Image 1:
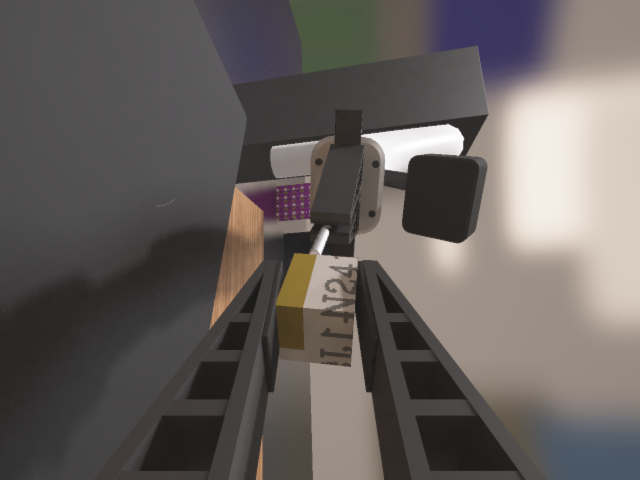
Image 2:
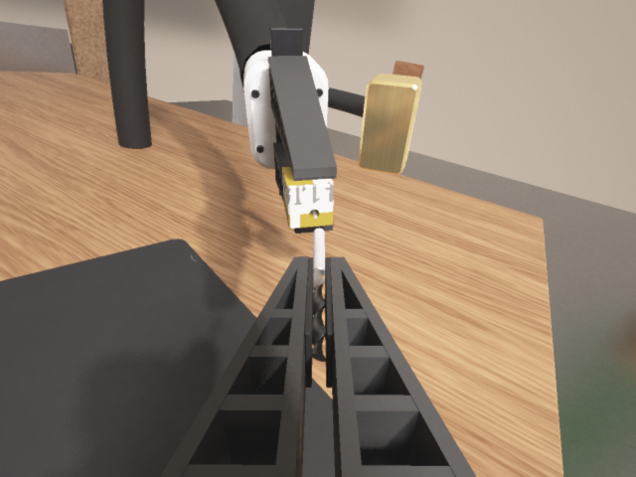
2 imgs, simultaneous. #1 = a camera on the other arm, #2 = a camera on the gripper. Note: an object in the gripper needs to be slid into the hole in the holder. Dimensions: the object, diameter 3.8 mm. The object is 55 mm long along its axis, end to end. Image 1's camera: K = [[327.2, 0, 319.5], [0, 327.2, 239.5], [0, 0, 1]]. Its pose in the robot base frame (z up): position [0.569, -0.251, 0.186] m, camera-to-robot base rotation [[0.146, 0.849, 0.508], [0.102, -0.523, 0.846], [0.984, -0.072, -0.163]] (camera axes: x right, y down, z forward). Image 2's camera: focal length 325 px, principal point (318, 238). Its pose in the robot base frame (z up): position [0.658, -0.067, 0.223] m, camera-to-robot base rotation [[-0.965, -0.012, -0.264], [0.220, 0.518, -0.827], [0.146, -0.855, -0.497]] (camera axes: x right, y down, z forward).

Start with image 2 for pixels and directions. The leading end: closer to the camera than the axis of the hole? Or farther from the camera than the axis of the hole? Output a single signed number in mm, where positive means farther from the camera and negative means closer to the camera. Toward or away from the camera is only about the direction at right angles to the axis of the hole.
+2.0
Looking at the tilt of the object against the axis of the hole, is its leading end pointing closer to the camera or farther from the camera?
Farther
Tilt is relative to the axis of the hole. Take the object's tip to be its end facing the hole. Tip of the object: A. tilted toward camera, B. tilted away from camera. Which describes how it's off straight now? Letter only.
B
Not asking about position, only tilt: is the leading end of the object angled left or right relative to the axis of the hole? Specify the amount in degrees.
Right, 10 degrees
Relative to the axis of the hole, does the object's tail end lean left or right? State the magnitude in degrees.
Left, 10 degrees
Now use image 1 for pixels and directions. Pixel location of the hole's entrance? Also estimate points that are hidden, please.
(316, 275)
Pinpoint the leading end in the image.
(314, 255)
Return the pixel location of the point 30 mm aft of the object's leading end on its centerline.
(325, 228)
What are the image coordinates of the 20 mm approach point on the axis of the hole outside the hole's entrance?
(324, 241)
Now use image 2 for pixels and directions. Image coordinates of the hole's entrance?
(314, 213)
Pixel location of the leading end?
(319, 232)
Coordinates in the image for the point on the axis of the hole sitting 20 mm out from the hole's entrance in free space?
(324, 239)
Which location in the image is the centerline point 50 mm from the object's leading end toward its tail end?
(318, 338)
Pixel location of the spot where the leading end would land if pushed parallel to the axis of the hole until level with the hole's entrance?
(313, 218)
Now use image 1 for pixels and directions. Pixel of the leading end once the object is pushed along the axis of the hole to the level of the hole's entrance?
(308, 275)
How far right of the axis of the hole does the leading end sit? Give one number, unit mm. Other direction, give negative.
-2.1
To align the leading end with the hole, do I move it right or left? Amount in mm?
Right, 2.1 mm
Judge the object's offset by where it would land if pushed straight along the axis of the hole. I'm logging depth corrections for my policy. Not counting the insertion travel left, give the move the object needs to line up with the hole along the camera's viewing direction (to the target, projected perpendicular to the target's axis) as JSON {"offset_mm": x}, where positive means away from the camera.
{"offset_mm": -0.6}
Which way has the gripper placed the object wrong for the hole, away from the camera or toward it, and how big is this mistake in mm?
Away from the camera, 0.6 mm.
